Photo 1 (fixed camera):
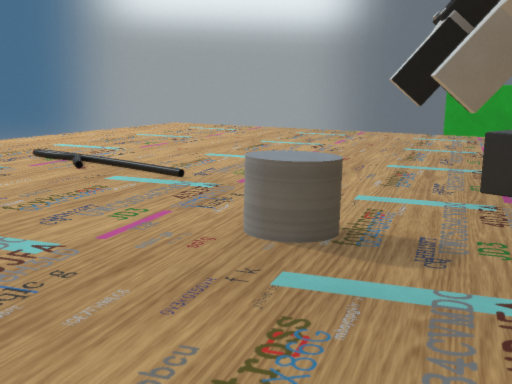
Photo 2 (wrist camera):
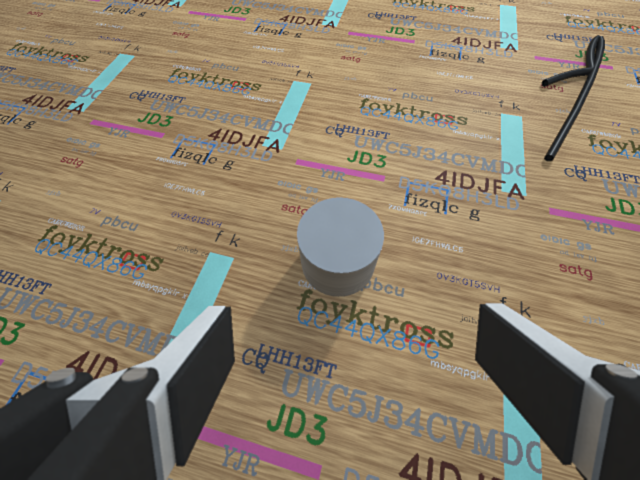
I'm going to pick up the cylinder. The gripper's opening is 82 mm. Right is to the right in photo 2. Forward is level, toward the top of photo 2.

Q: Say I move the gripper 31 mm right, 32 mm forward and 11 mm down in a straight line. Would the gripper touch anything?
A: No
